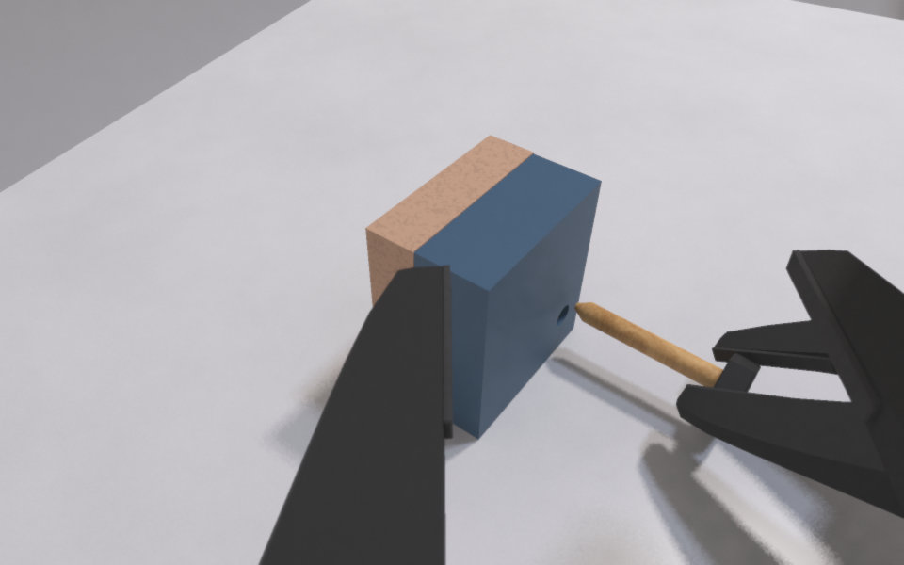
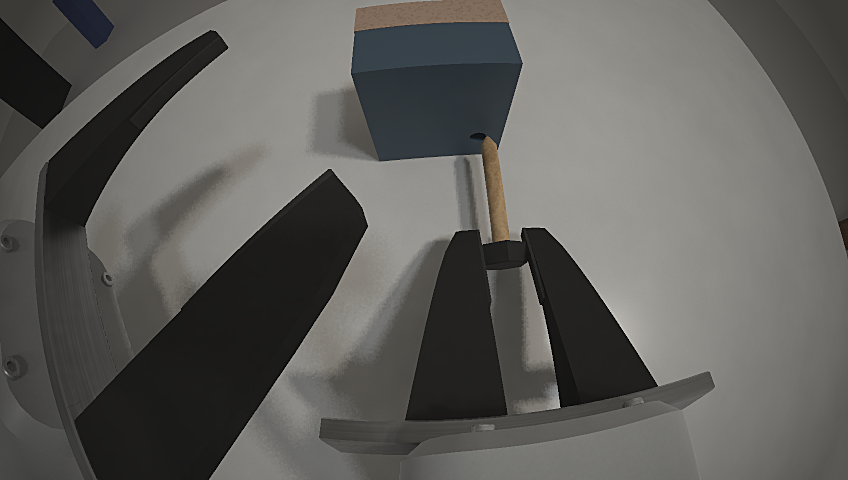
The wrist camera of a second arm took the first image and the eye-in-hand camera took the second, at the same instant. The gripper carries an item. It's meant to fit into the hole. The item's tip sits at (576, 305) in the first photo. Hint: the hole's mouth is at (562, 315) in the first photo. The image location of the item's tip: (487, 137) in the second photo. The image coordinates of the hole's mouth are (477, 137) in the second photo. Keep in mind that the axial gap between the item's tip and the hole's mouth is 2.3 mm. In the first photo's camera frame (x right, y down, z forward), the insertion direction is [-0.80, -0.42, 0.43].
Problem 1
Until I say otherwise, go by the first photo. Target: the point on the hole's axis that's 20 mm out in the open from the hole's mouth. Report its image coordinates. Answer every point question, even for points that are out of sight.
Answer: (621, 344)
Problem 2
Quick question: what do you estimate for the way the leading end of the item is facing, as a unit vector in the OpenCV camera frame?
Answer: [-0.79, -0.44, 0.42]
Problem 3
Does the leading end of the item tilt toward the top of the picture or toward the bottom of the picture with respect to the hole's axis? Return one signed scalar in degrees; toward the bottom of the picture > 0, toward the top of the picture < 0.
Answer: -1
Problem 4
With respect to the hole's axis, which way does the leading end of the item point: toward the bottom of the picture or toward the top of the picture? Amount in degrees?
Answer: 1° up
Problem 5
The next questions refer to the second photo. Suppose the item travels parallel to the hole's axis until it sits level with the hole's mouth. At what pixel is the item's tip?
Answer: (486, 133)
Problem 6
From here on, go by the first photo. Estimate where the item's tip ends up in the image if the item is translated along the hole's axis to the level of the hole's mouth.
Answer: (569, 302)
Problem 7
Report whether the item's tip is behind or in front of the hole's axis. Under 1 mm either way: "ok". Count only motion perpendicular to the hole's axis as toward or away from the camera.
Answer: ok
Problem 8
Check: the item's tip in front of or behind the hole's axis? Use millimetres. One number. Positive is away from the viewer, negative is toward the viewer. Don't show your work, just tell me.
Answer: 0.3
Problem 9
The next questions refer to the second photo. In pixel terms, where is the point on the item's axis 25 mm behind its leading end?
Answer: (495, 192)
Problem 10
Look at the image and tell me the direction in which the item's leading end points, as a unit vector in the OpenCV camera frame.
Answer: [-0.05, -0.97, 0.25]
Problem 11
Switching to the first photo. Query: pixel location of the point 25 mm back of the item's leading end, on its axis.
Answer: (649, 344)
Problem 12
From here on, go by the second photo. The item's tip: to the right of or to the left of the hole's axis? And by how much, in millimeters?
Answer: 3.9 mm right
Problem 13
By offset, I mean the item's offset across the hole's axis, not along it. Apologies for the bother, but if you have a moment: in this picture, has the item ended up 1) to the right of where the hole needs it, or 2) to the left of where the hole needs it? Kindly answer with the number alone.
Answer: 1
